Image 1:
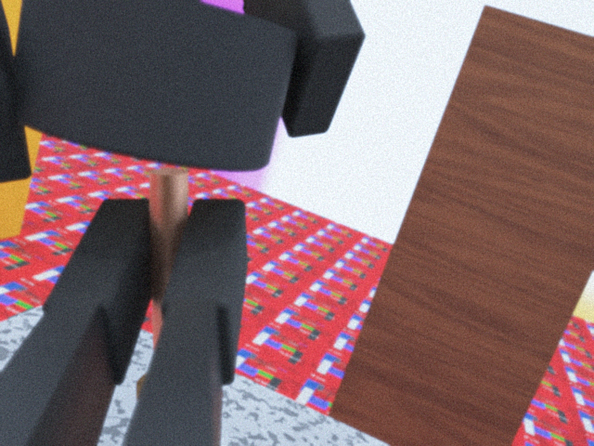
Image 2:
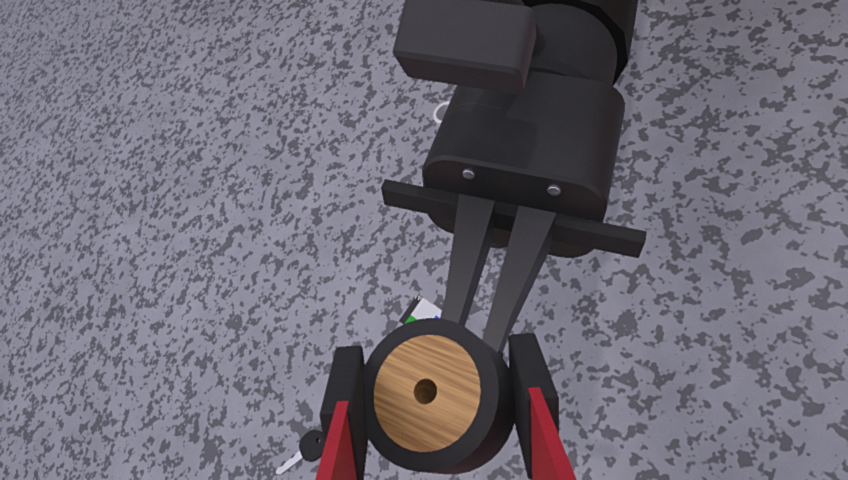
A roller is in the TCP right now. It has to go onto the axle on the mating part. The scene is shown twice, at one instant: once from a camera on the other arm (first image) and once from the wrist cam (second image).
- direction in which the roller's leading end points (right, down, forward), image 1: [-0.23, 0.95, 0.22]
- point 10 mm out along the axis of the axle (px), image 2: (436, 405)

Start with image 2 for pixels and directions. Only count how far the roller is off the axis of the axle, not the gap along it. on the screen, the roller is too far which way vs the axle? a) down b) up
b
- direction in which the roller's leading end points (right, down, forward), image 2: [0.37, 0.36, 0.85]
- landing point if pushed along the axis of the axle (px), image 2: (453, 404)
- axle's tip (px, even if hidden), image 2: (441, 408)
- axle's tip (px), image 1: (168, 171)

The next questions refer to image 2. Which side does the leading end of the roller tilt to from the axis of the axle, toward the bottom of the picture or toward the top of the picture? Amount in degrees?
1° down
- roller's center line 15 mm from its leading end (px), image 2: (434, 394)

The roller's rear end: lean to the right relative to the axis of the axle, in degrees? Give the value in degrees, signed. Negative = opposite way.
-11

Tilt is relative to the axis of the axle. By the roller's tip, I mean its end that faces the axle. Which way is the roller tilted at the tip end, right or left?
Right
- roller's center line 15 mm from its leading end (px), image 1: (161, 46)
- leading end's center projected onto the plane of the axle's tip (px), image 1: (145, 173)
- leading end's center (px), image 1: (144, 139)
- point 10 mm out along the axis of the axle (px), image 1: (167, 112)
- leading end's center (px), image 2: (451, 402)

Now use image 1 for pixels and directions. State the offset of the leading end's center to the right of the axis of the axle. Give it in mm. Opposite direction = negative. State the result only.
-3.8

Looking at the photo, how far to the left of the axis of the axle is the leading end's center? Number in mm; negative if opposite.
+3.8

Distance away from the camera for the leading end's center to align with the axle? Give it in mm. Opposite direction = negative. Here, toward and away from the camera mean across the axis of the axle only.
+1.6

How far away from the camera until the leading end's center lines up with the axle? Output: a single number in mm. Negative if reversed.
+1.6
